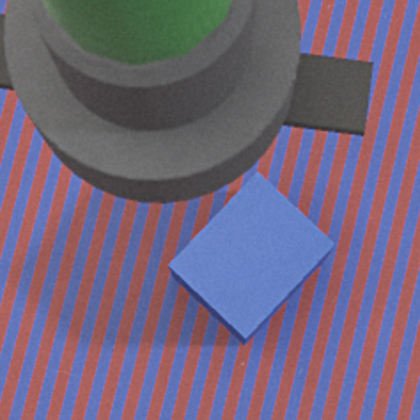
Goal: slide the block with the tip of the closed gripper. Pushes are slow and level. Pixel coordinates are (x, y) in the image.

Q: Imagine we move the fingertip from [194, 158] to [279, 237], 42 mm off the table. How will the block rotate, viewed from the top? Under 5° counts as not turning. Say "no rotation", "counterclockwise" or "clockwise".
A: clockwise
